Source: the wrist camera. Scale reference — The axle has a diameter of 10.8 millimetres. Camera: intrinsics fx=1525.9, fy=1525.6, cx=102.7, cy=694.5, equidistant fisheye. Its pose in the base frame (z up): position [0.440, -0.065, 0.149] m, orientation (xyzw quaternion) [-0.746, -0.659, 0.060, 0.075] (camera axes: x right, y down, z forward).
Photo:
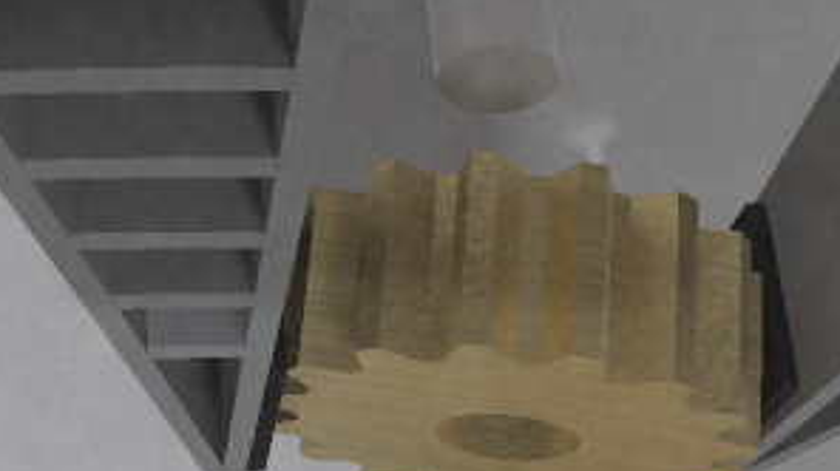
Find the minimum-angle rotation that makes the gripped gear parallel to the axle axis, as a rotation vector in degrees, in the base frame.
[-1, -5, 7]
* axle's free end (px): [498, 79]
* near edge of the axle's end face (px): [494, 44]
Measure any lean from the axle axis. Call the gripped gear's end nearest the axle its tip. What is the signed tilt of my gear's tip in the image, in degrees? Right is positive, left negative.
8°
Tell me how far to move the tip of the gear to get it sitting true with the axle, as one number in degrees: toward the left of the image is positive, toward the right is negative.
8°
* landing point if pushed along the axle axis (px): [499, 80]
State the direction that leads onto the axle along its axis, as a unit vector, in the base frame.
[-0.99, 0.14, 0.00]
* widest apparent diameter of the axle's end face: 125 px
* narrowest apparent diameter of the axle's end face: 69 px
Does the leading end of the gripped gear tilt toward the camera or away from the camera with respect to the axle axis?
toward
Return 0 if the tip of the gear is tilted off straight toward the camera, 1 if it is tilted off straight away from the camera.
0
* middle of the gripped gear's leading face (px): [518, 268]
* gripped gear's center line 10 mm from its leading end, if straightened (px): [527, 382]
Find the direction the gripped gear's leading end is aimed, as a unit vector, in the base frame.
[-0.96, 0.26, 0.08]
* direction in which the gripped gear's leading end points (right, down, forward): [0.14, -0.98, 0.11]
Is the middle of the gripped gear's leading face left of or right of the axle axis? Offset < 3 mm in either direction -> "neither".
neither
